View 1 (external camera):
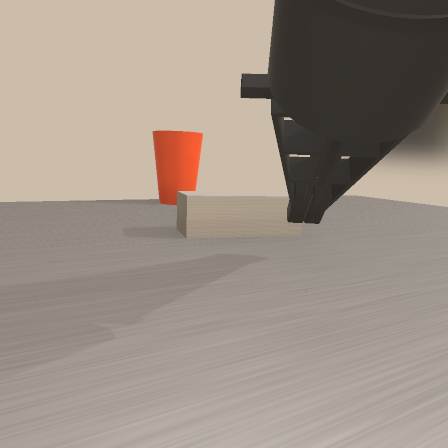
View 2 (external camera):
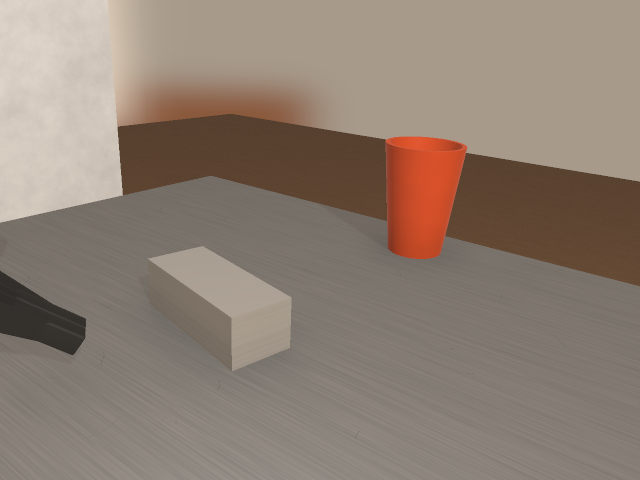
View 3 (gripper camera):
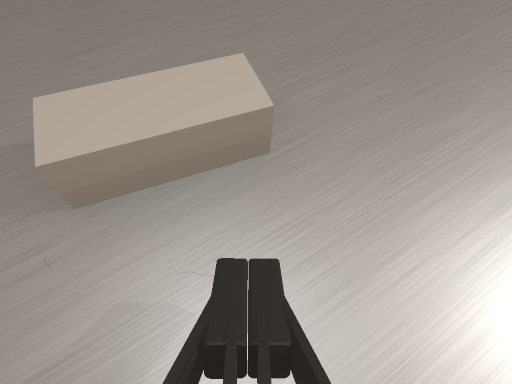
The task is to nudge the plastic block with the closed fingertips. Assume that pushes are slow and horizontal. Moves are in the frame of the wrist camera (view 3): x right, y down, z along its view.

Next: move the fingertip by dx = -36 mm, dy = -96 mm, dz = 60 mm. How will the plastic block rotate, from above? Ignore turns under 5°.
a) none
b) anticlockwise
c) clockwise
b

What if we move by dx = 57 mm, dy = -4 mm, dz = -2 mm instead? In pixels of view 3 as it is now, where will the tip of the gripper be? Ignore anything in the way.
(412, 260)

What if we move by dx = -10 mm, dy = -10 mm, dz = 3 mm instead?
(220, 242)

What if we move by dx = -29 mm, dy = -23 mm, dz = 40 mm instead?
(189, 203)
